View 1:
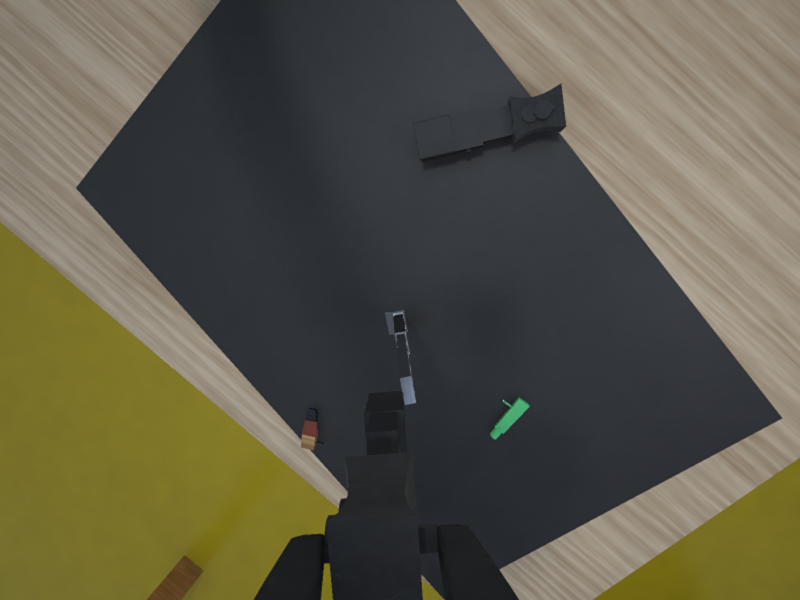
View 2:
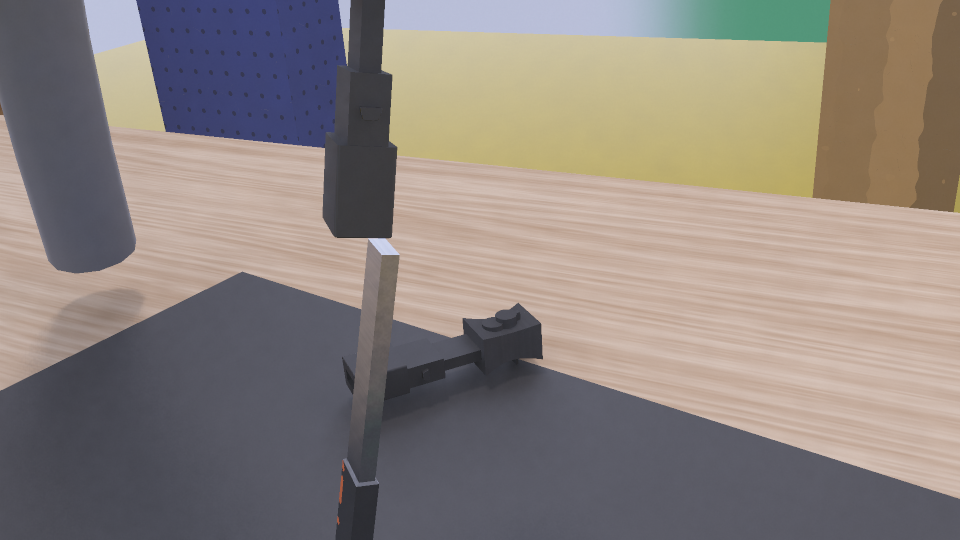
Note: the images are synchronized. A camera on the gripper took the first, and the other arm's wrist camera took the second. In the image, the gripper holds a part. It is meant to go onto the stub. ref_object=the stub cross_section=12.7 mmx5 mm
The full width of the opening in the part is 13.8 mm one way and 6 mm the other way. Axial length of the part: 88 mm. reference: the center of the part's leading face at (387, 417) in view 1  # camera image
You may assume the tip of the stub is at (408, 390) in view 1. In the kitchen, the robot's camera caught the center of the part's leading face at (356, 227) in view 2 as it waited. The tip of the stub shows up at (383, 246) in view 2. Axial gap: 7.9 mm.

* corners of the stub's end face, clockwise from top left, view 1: (399, 378), (411, 376), (416, 402), (405, 404)
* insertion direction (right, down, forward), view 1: [-0.05, -0.19, 0.98]
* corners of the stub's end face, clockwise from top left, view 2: (368, 238), (385, 238), (399, 254), (381, 255)
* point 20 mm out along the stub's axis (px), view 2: (390, 175)
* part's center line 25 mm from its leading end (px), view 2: (360, 130)
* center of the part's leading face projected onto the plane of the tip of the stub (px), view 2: (353, 256)
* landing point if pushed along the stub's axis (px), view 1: (387, 409)
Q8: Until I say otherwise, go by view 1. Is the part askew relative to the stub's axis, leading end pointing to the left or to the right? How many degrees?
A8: 1 deg right
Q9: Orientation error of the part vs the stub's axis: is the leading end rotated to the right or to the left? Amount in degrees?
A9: 1 deg right
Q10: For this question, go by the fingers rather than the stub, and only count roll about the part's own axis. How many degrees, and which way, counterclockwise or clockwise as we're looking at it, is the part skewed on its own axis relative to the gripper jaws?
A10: 3 degrees counterclockwise
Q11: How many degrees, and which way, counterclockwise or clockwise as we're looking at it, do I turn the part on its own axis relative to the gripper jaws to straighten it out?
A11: 3 degrees clockwise
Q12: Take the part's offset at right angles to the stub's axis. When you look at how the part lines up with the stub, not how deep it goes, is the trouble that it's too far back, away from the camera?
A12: Yes
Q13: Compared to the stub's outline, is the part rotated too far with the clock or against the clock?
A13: with
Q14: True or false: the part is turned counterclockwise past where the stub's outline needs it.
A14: False
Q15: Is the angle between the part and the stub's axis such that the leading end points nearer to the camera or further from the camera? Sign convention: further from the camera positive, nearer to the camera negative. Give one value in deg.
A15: 6
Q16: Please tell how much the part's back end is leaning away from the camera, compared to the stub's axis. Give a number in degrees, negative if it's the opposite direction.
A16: -6
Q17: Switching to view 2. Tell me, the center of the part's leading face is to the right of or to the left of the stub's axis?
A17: left
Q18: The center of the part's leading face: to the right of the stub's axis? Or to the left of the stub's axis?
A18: left
